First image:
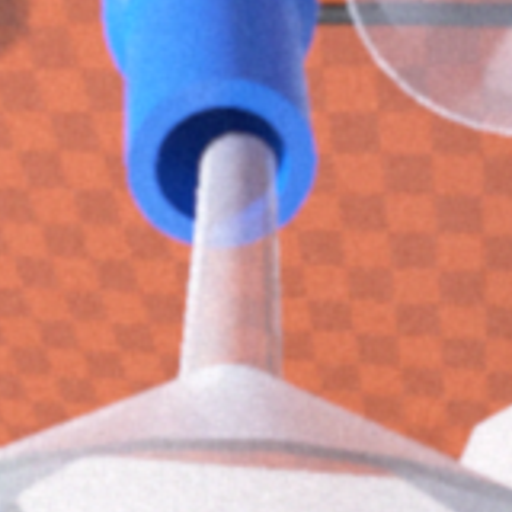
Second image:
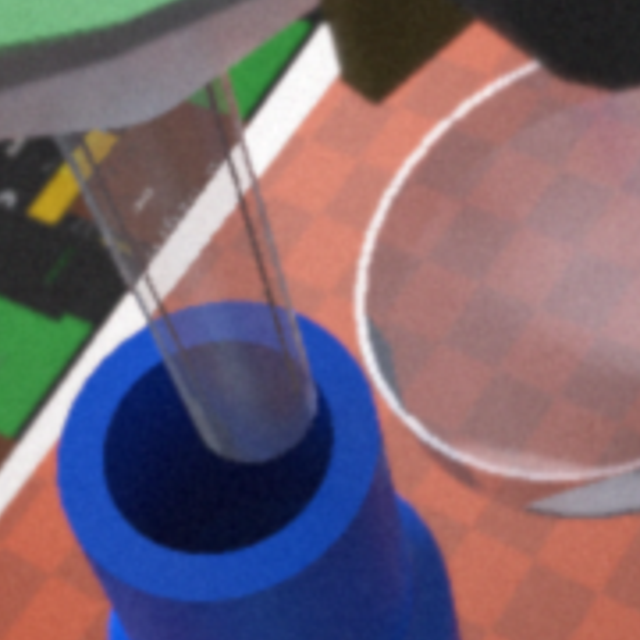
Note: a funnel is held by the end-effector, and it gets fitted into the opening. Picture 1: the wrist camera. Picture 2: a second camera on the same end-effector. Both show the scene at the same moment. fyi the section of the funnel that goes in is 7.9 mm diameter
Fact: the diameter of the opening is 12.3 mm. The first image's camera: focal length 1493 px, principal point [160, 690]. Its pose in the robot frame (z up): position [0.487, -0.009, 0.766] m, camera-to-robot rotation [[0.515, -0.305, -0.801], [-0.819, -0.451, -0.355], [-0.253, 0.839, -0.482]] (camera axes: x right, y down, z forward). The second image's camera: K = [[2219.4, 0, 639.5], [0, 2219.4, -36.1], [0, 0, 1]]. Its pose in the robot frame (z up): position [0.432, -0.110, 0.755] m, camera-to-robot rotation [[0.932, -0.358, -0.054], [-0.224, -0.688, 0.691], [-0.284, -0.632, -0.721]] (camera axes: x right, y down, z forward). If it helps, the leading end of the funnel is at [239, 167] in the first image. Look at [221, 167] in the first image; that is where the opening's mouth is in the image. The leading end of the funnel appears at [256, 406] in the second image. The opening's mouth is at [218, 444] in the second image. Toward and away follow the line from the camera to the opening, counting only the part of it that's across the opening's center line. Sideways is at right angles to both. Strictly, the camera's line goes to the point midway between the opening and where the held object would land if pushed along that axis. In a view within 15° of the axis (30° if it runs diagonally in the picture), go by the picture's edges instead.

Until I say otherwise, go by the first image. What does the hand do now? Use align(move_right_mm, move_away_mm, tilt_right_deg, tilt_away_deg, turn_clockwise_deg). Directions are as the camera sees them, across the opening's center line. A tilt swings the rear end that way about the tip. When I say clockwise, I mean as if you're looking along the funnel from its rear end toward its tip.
align(-1.5, 2.0, 4, 0, 0)
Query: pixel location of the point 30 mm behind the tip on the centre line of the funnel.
[231, 395]
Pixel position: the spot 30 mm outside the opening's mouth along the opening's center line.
[237, 388]
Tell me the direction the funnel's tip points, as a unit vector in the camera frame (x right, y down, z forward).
[0.05, -0.79, 0.61]
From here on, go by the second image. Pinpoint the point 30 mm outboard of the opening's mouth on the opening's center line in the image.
[112, 148]
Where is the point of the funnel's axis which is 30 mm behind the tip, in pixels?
[127, 66]
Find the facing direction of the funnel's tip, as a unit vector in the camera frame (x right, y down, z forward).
[0.05, 0.63, 0.78]
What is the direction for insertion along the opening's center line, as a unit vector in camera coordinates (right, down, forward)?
[0.00, 0.59, 0.81]
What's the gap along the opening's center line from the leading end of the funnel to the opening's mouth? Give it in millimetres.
3.3 mm
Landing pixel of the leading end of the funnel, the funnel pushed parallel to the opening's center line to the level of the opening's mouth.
[265, 432]
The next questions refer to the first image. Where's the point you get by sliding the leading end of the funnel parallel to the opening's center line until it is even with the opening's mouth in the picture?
[237, 146]
